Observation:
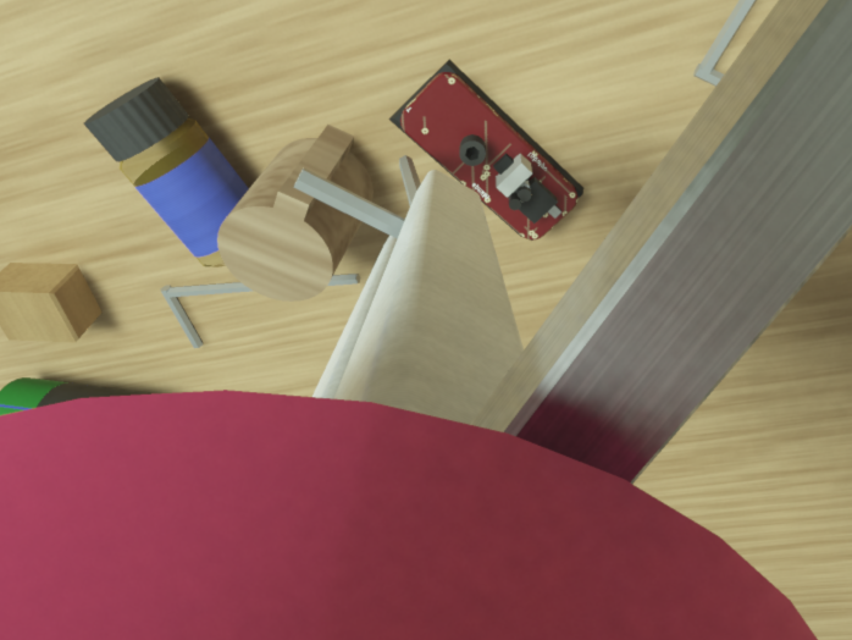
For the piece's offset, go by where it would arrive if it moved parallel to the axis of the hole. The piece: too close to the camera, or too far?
Too far
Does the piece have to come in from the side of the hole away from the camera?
Yes
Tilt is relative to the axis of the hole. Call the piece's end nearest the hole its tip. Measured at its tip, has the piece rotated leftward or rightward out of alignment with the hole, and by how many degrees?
Leftward, 8°
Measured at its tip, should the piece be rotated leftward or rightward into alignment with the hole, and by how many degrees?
Rightward, 8°
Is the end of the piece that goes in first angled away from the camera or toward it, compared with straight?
away
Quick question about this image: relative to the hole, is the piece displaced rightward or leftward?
It's displaced leftward.
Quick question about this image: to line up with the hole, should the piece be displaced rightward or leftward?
It should be displaced rightward.
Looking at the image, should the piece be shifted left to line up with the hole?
No
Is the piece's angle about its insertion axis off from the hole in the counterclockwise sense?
Yes.
